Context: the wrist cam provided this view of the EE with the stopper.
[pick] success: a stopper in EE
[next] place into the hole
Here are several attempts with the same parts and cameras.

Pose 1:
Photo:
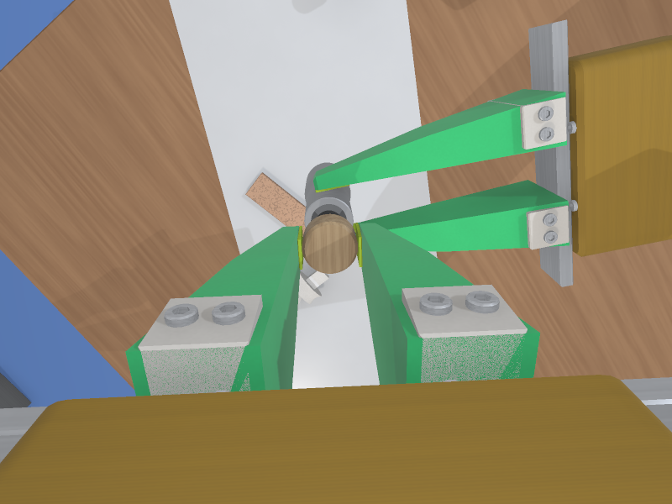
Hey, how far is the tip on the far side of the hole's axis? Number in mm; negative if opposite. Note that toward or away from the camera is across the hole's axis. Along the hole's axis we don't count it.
0.0

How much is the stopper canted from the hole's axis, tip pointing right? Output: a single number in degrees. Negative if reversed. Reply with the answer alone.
0

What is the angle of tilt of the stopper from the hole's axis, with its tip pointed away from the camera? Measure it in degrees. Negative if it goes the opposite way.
0

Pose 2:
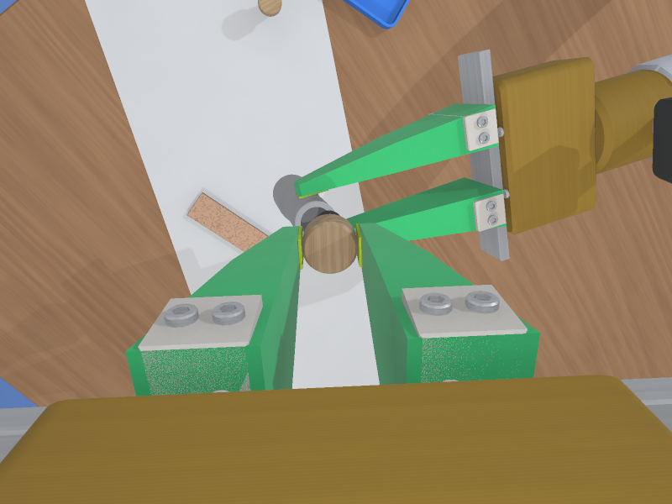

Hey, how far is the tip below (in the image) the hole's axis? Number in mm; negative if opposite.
-7.5

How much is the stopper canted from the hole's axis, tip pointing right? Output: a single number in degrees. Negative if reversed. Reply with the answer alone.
13

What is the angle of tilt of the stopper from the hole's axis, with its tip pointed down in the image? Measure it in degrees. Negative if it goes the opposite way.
-3
